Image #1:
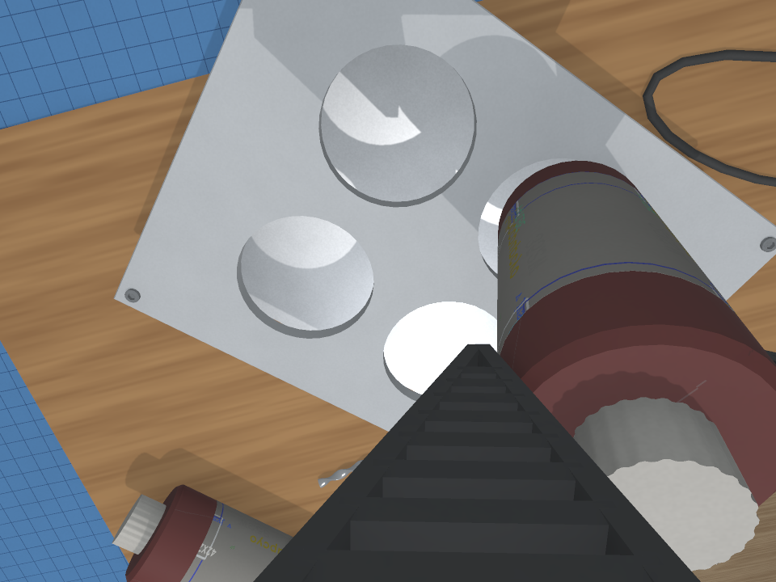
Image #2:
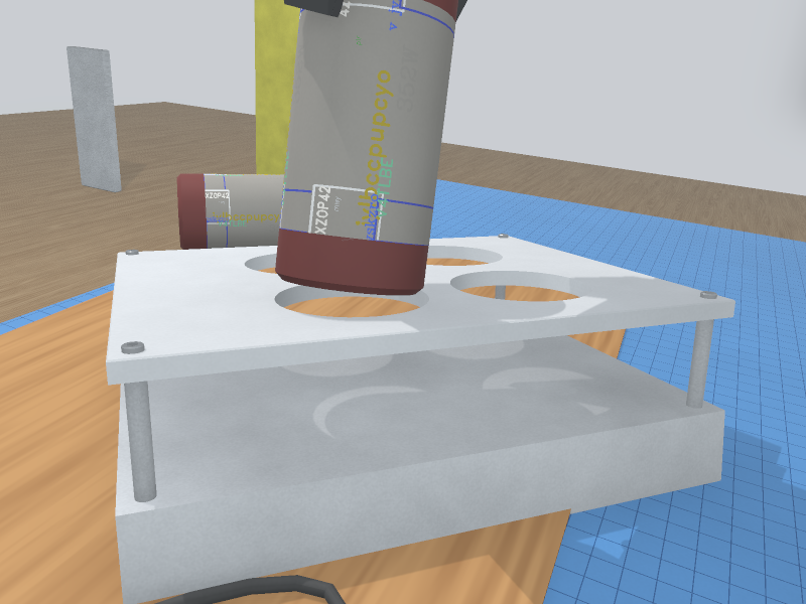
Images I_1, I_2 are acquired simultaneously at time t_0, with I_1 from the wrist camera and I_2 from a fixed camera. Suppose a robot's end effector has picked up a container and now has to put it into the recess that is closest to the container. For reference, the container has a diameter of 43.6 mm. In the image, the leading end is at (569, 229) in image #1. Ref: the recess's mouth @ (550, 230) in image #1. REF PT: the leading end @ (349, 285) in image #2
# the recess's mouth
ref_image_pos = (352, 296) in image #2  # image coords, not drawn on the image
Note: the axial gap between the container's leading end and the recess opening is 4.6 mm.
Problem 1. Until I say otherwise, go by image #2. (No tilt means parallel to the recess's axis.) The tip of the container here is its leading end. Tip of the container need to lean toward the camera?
No
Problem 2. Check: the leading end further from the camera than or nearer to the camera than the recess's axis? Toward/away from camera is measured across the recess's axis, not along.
Nearer
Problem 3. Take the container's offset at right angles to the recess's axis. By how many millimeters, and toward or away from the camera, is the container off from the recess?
4.7 mm toward the camera.
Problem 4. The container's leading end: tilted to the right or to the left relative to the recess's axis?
Left
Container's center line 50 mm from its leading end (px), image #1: (595, 307)
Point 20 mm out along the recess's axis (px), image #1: (569, 256)
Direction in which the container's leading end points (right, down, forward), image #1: [0.18, -0.46, 0.87]
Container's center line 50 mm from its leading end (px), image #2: (368, 112)
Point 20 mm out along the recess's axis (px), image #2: (352, 231)
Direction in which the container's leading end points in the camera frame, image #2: [-0.12, 0.99, 0.11]
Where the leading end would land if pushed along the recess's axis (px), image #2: (349, 300)
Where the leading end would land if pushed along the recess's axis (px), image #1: (565, 223)
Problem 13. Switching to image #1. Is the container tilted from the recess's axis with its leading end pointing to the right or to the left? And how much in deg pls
Right, 10 deg
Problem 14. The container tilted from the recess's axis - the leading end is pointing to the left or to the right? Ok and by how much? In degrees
Right, 10 deg
